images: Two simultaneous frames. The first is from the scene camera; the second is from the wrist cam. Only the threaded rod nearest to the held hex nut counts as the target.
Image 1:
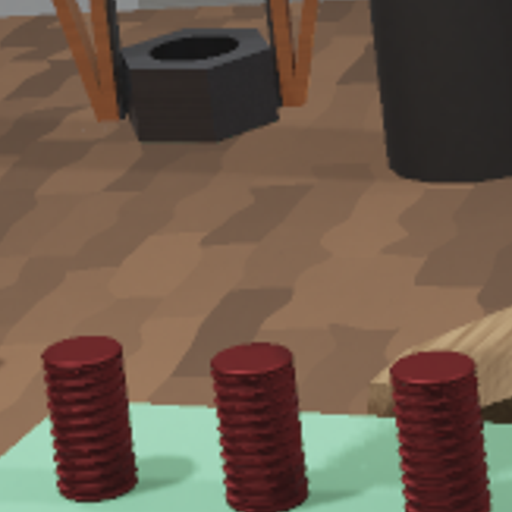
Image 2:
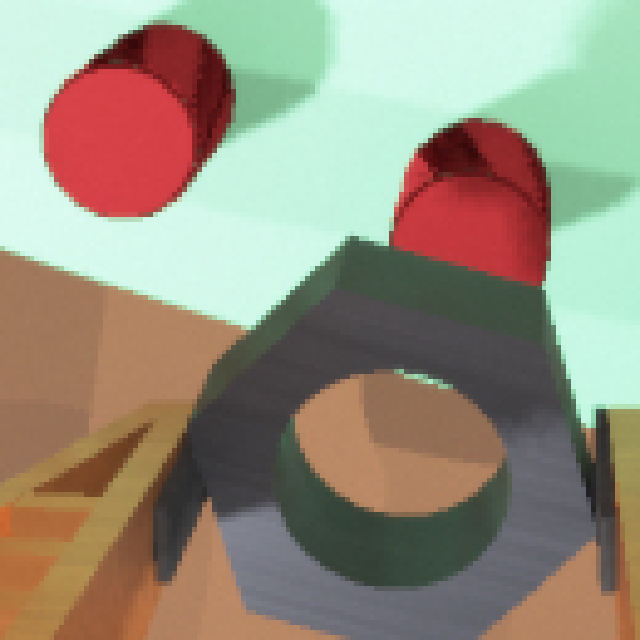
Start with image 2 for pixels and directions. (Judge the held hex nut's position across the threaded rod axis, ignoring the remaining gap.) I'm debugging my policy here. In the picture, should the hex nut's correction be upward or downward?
Upward
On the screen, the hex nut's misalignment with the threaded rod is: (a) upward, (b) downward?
(b) downward
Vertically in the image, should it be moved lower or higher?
Higher
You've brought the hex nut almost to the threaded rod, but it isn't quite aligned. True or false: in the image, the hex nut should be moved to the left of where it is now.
False
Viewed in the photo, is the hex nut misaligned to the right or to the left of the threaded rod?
Left
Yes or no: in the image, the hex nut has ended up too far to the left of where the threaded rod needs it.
Yes
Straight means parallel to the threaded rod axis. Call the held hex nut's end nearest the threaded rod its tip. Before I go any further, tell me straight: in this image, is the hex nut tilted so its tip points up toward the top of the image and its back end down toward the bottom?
Yes
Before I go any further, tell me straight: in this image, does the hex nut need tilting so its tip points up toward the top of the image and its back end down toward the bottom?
No
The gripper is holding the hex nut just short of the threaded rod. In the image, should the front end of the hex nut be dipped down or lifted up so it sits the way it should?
down
